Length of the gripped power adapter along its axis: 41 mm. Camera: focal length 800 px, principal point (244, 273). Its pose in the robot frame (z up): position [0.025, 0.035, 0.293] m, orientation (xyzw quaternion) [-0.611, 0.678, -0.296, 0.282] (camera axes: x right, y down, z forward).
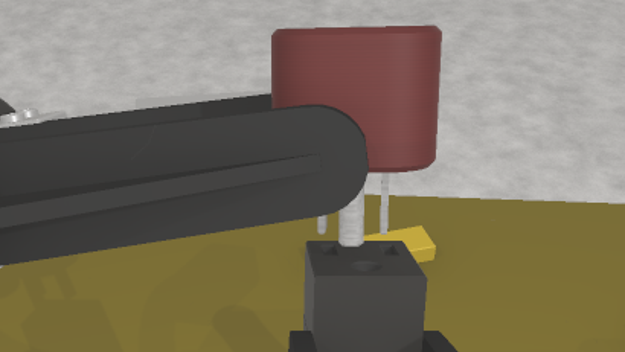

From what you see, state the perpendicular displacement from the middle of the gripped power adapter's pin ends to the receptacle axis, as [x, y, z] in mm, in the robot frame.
[0.3, -2.4, -0.3]
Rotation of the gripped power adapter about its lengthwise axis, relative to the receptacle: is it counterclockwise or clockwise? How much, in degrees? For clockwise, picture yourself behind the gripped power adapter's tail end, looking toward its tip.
Clockwise, 9°
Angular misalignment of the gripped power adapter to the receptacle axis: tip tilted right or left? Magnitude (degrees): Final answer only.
Right, 1°
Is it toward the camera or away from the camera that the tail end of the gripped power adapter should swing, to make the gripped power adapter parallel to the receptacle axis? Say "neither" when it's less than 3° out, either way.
neither
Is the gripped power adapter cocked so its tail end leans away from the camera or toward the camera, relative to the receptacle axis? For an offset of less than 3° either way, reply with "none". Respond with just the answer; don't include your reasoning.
none
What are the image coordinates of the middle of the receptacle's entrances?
(362, 257)
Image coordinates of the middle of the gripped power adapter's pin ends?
(352, 237)
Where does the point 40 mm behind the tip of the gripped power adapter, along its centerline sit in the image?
(356, 32)
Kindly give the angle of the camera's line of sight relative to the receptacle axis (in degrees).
72°
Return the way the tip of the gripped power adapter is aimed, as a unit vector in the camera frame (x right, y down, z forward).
[0.02, 0.96, 0.30]
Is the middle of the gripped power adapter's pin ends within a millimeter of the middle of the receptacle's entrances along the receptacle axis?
No
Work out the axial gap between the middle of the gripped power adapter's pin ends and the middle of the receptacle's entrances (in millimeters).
4.4 mm
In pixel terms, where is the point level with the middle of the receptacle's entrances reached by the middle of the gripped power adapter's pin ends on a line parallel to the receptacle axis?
(351, 257)
